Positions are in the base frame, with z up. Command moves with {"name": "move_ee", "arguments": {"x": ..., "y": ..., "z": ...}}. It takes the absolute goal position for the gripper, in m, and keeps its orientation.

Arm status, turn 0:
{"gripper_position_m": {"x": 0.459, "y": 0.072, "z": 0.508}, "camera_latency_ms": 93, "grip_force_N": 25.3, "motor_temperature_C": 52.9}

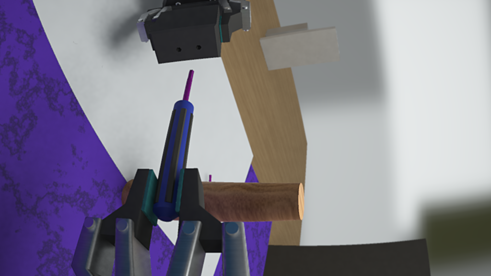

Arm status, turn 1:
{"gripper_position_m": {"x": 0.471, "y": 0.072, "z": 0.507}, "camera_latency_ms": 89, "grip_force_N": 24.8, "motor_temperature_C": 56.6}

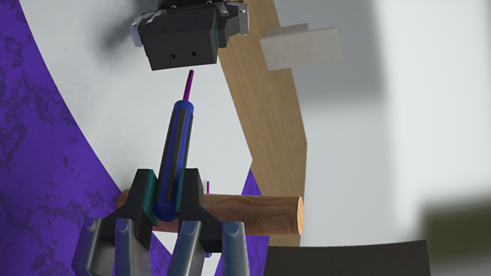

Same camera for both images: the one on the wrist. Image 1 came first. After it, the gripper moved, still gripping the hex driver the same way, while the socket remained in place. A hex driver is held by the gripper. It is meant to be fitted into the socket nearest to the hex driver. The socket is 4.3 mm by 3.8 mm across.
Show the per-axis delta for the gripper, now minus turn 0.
{"x": 0.012, "y": 0.000, "z": -0.001}
